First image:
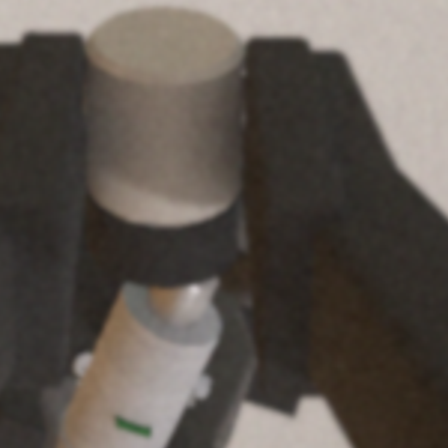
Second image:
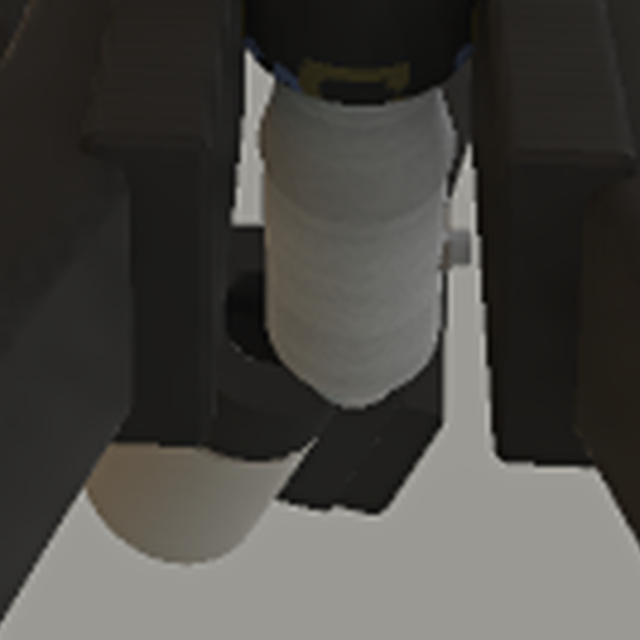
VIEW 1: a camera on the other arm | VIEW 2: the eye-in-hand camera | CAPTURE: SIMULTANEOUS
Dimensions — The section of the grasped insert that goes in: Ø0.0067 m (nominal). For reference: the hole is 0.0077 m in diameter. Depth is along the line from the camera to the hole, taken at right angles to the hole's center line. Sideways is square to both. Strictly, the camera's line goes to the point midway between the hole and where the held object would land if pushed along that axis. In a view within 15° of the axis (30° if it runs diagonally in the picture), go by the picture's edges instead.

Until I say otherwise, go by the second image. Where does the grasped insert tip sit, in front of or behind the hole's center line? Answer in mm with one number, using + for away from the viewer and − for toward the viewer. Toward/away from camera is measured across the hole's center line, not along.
-6

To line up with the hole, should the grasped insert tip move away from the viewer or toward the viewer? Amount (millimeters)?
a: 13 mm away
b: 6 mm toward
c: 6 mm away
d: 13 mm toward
c

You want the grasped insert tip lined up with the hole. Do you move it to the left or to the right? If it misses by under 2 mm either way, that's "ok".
Left

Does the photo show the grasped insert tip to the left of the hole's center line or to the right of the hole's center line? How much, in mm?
Right, 7 mm

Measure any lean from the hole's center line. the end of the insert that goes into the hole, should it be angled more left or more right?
left
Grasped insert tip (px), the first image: (190, 268)
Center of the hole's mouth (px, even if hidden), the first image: (162, 242)
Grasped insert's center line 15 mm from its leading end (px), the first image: (143, 369)
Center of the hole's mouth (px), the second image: (267, 316)
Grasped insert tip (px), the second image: (352, 365)
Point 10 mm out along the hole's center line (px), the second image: (313, 243)
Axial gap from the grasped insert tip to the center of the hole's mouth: 10 mm
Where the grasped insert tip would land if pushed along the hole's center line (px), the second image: (305, 433)
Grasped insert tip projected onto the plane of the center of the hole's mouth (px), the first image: (192, 195)

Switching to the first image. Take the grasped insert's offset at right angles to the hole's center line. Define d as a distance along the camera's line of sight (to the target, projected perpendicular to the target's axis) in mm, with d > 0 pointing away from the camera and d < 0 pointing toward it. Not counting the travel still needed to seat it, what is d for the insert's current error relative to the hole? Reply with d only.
9

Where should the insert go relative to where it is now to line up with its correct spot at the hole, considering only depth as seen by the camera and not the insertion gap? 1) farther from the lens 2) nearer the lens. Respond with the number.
2
